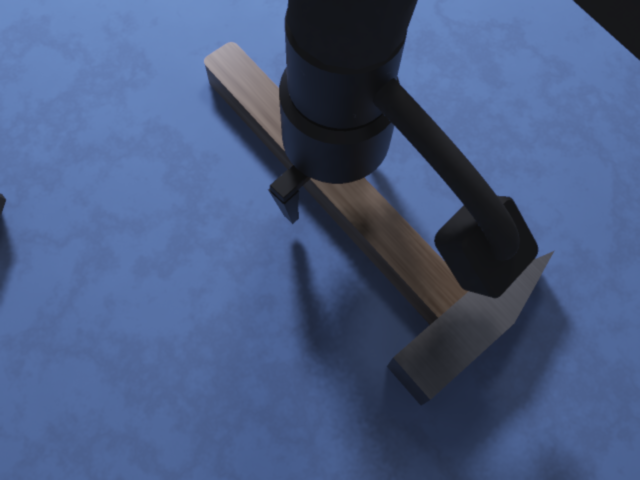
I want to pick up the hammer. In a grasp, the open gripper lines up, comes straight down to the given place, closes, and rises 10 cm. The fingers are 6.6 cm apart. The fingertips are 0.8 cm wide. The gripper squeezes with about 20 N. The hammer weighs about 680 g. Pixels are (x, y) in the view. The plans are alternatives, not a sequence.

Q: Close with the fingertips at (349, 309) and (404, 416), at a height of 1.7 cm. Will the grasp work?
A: No.

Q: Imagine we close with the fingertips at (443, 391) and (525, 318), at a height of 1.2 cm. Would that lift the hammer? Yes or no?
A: No
